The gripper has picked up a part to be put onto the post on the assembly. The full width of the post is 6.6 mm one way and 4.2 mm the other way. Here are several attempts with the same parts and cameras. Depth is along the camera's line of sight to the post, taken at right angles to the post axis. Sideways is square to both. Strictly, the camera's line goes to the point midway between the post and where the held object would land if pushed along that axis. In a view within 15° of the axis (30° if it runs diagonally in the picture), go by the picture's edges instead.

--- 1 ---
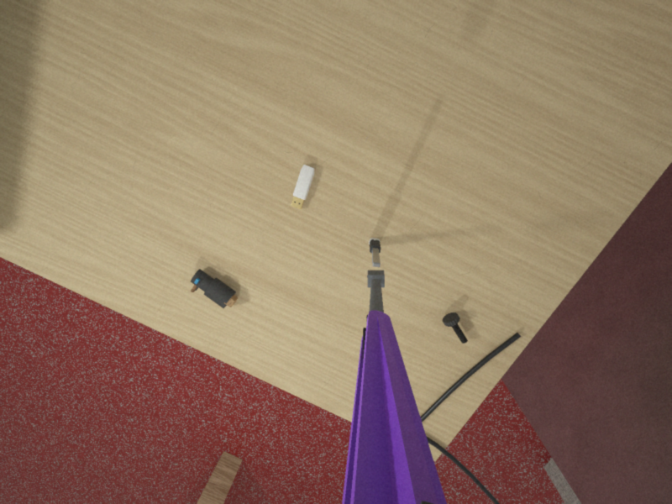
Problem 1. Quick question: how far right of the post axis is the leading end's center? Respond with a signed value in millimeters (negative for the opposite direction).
-1
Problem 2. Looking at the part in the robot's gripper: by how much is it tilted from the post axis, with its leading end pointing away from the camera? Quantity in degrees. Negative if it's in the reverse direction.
-2
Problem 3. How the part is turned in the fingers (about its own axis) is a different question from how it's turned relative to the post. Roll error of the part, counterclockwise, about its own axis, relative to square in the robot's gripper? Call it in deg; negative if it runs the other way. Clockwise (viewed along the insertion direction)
15
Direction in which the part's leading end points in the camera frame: [0.13, -0.30, 0.95]
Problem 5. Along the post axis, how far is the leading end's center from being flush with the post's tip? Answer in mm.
Hard to tell at this size: about 12 to 38 mm. A closer look would settle it.

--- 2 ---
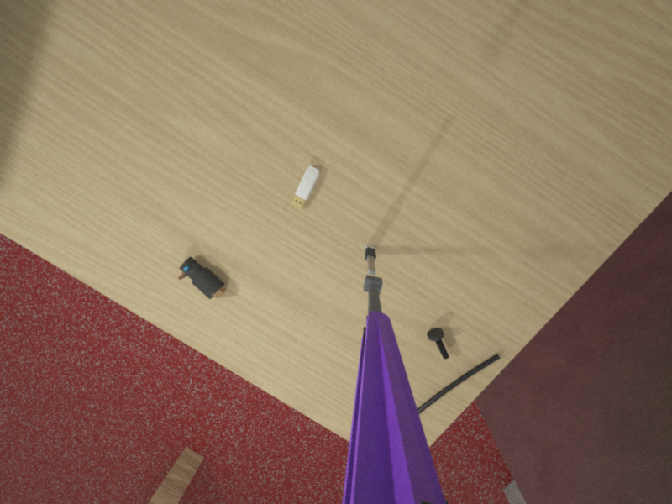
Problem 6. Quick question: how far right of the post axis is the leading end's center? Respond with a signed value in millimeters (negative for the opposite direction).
0
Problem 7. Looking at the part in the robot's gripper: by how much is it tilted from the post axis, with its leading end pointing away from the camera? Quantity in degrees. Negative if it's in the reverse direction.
0
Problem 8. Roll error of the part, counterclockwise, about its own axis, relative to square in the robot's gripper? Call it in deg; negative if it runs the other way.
0
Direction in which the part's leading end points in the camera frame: [0.10, -0.23, 0.97]
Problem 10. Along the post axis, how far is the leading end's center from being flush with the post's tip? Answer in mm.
Hard to tell at this size: about 12 to 39 mm. A closer look would settle it.

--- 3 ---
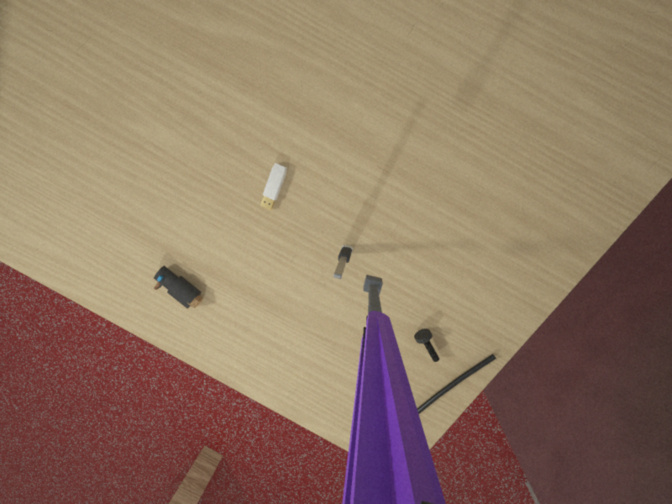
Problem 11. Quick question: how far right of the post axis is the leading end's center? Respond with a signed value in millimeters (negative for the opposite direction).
28
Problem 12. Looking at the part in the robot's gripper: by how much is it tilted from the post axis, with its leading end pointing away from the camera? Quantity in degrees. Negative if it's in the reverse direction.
2
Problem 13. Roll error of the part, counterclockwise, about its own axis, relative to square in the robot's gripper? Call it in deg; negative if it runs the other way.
0
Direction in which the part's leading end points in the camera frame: [0.10, -0.23, 0.97]
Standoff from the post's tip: 0 mm

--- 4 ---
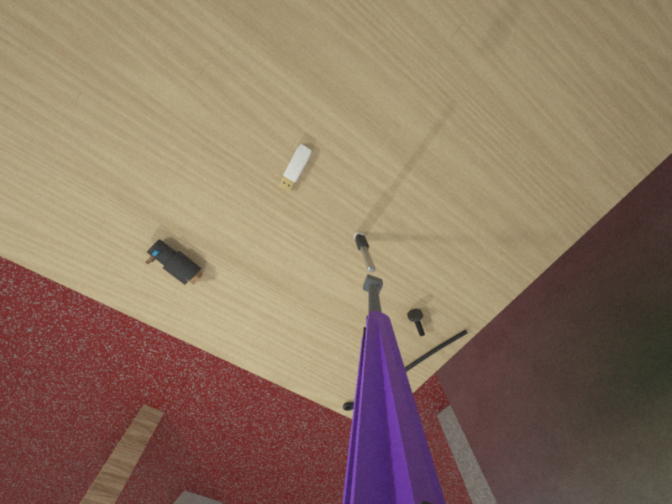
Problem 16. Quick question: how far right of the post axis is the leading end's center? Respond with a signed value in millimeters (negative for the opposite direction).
-3
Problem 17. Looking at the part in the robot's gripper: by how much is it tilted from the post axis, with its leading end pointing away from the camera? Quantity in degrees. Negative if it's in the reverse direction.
12
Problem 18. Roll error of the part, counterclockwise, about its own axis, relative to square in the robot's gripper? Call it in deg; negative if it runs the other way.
-6
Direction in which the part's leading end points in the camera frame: [0.10, -0.23, 0.97]
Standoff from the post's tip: 23 mm

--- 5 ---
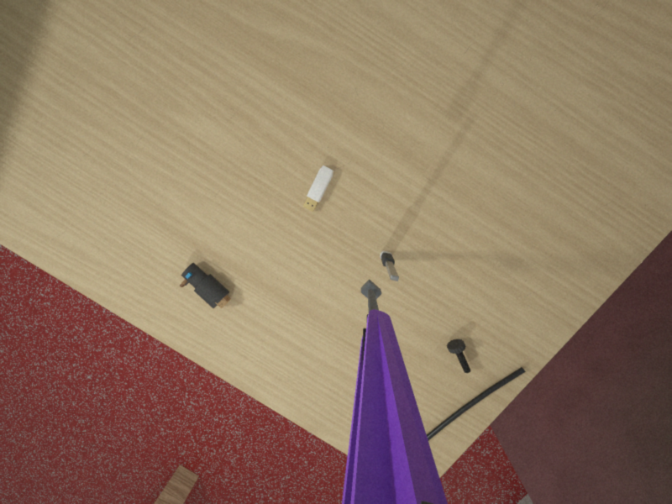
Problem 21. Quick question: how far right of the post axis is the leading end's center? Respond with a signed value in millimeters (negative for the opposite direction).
-20
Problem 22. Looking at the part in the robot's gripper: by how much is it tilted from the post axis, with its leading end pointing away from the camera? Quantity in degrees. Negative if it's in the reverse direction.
2
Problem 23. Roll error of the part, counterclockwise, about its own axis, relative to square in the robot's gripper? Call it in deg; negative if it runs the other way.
-28
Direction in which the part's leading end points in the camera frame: [0.08, -0.16, 0.98]
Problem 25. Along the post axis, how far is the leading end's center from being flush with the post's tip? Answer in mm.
Hard to tell at this size: about 0 to 18 mm. A closer look would settle it.

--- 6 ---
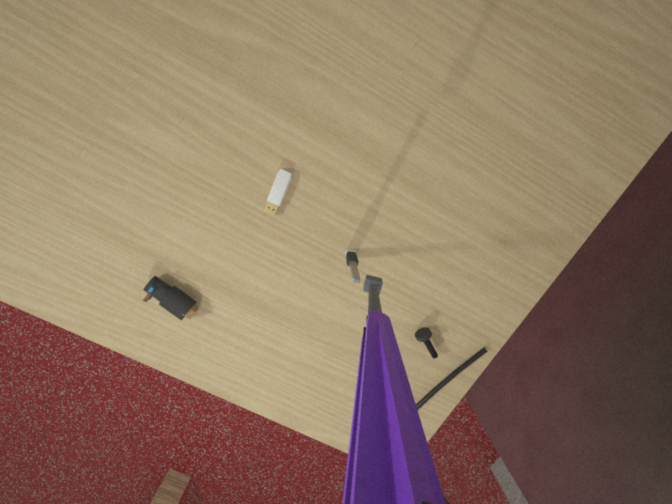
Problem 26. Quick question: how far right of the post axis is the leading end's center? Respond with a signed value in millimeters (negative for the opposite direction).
12
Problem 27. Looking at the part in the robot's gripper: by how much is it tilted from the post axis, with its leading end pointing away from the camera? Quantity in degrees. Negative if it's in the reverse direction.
2
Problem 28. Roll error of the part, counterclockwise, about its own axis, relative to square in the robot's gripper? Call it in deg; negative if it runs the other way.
0
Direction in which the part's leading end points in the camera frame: [0.10, -0.23, 0.97]
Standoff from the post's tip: 9 mm

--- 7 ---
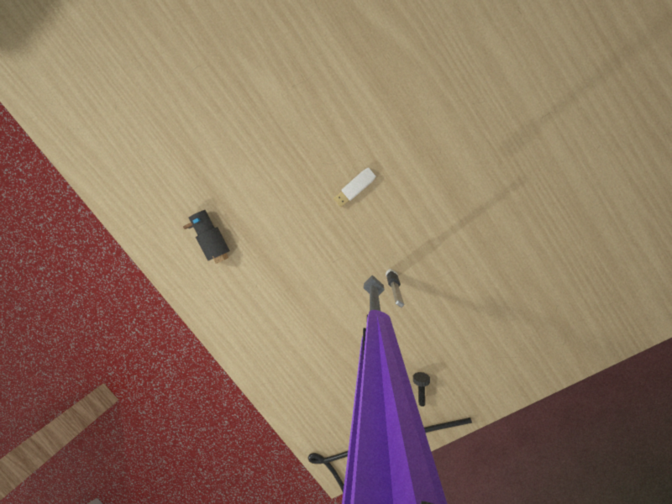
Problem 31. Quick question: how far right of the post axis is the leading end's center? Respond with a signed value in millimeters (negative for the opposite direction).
-18
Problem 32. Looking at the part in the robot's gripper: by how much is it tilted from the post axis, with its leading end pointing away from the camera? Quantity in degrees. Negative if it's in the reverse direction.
0
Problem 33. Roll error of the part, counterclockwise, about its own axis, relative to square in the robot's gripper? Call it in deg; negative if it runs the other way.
-29
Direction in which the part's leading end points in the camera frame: [0.11, -0.21, 0.97]
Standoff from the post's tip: 5 mm

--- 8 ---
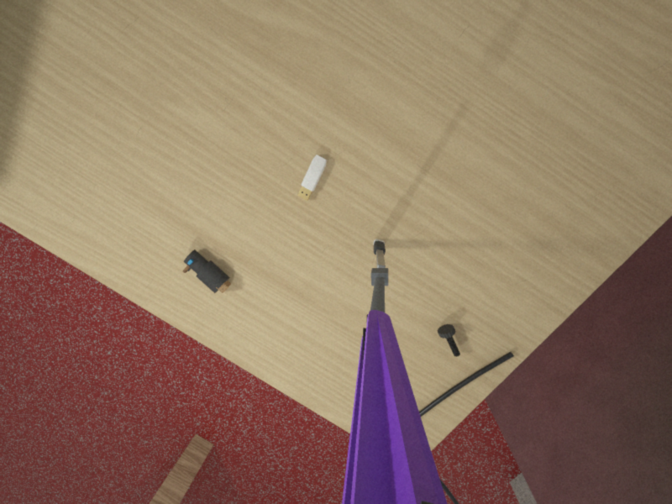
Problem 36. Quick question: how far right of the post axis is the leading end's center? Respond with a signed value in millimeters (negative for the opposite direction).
-1
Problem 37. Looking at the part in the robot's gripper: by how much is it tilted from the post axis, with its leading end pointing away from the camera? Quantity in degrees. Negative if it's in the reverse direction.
-3
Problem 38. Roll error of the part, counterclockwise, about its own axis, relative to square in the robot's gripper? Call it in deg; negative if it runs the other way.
16
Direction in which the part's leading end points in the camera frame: [0.17, -0.32, 0.93]
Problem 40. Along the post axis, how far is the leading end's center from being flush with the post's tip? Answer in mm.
Hard to tell at this size: about 3 to 29 mm. A closer look would settle it.
